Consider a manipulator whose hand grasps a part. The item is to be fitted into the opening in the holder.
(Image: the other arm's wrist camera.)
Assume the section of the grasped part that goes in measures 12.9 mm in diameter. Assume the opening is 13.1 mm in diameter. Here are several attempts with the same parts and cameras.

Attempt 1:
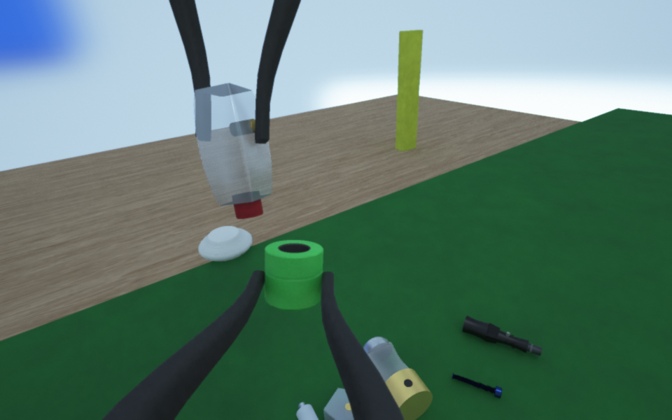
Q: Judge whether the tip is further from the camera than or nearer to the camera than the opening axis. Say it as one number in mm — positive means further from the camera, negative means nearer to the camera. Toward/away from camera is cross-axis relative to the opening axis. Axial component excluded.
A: +19
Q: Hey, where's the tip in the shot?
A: (250, 216)
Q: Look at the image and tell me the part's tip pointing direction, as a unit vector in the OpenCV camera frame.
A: [0.15, 0.97, 0.17]

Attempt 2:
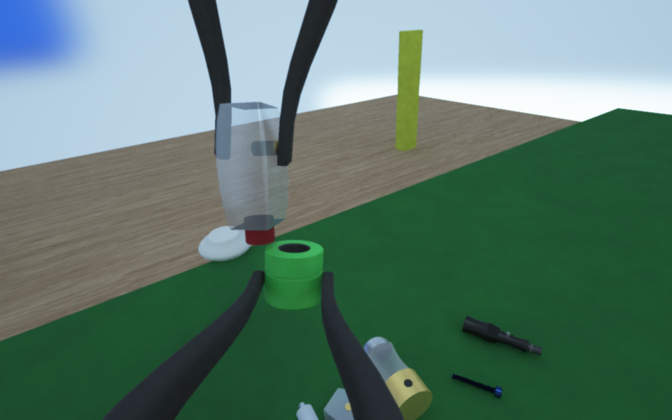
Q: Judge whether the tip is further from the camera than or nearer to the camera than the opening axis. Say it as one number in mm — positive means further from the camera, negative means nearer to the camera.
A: +5
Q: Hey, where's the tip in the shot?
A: (260, 241)
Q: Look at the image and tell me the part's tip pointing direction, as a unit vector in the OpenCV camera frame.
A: [0.03, 0.98, 0.18]

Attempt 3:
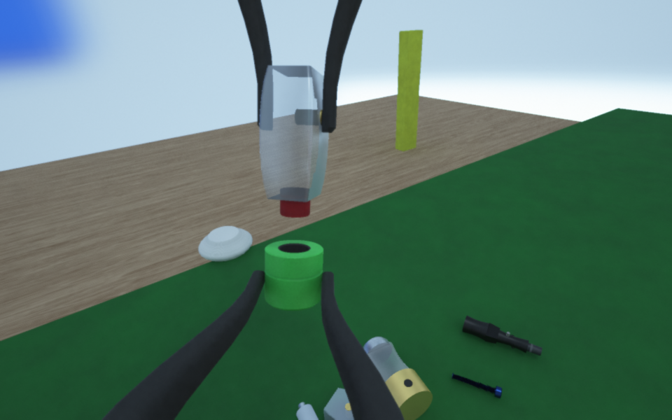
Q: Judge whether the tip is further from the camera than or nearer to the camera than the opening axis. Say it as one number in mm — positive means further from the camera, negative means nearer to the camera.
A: 0
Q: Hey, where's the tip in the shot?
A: (295, 214)
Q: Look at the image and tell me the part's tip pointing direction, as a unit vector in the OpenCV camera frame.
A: [-0.04, 0.98, 0.19]

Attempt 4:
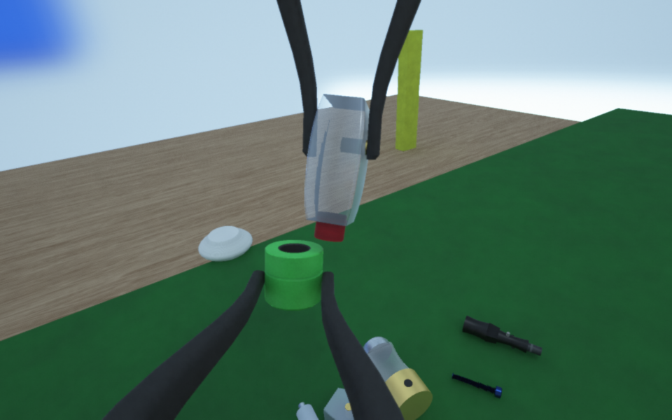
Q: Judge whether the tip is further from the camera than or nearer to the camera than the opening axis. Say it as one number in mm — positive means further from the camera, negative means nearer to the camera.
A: -2
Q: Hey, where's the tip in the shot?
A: (328, 238)
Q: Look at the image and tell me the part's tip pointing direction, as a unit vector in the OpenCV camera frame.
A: [-0.14, 0.99, 0.07]

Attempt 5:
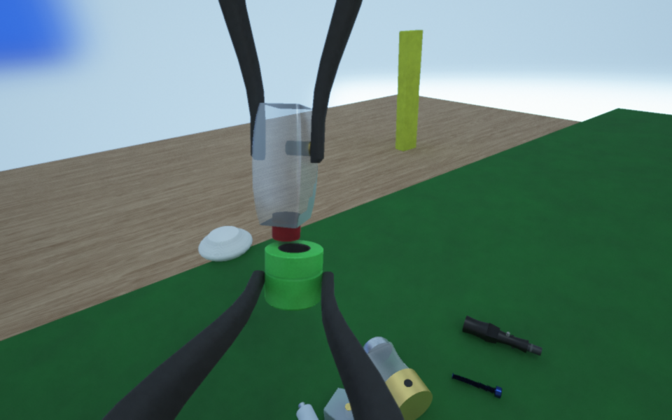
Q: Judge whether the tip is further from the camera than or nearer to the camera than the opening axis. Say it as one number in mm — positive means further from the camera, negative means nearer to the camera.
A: +8
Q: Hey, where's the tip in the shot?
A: (286, 237)
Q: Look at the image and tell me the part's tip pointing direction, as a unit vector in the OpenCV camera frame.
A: [-0.04, 0.98, 0.19]
